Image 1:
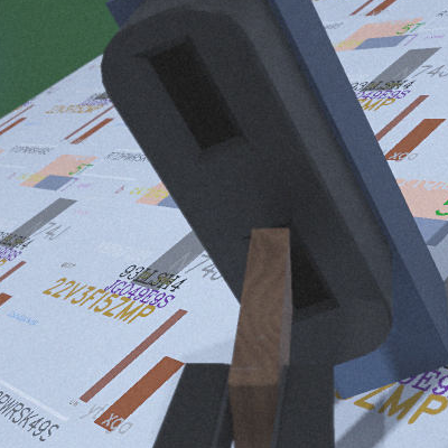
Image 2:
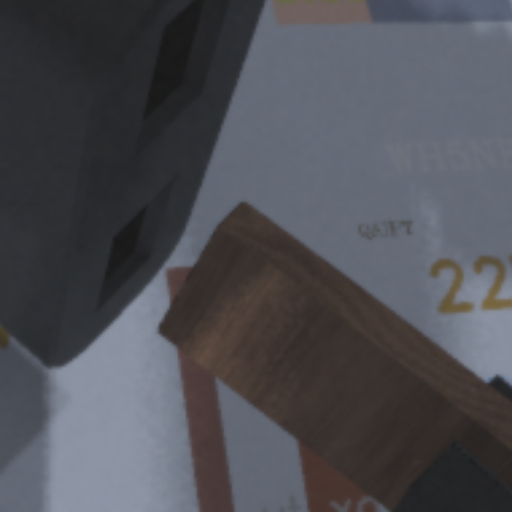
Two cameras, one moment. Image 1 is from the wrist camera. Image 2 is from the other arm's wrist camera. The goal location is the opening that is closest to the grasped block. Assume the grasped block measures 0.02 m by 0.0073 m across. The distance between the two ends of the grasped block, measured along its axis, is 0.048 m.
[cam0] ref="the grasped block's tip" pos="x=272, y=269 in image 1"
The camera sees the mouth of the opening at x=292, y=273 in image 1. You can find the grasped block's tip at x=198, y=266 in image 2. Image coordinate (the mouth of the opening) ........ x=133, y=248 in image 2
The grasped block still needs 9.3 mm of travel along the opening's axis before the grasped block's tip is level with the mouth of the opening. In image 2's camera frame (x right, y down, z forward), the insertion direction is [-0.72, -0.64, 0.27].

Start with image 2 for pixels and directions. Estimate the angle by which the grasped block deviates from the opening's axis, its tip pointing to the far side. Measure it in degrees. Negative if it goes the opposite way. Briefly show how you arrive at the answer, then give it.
If it were straight, the grasped block would be seen about 82° from end-on
It's seen about 83° from end-on
Its rear end leans 83 - 82 = 1° to the far side, so its tip points to the near side
Final answer: -1

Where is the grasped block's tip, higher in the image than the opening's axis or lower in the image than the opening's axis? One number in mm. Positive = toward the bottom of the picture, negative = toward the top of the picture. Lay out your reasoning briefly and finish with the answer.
Tip at x=198, y=266, opening at x=133, y=248
Gap along the axis ≈ 9.3 mm
Pushed straight in, it lands at x=142, y=220
Its miss has a component of 26.8 px toward the top of the picture
Scale that way ≈ 7.62 px/mm
Offset = 26.8 / 7.62 = 3.5 mm
Final answer: -3.5

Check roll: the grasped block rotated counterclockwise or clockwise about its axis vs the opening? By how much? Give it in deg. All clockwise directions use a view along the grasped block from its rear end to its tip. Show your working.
Across its tip, its midline runs from x=168, y=316 to x=230, y=212
Matched to the opening, that would run from x=185, y=297 to x=212, y=232
So it's rolled about 24° clockwise
Final answer: 24 deg clockwise

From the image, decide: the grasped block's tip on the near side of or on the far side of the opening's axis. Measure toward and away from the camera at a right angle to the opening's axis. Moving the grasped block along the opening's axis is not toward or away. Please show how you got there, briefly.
Image 2: tip at x=198, y=266, opening at x=133, y=248
Image 1: tip at x=272, y=269, opening at x=292, y=273
Let g be the gap along the axis, d the offset away from image 2's camera, and s the offset downward in image 2
s ≈ -3.5 mm
In image 2 it looks 7.8 mm out along the axis: 0.98 g + 0.2 d = 7.8
In image 1 it looks -4.0 mm across the axis (right is positive): 0.85 d - 0.53 s = -4.0
Solving: g = 9.4 mm, d = -6.9 mm
Final answer: Near side
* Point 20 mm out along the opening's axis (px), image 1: x=283, y=329
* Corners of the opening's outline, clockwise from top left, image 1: x=252, y=242, x=288, y=229, x=329, y=303, x=296, y=315
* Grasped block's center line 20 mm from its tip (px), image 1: x=266, y=326
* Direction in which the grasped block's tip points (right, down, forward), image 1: [-0.08, -0.50, 0.86]
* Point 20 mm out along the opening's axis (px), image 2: x=247, y=344
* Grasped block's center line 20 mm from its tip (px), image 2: x=324, y=361
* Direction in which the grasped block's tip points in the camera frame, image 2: [-0.76, -0.59, 0.26]
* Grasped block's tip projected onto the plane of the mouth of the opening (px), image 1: x=277, y=246
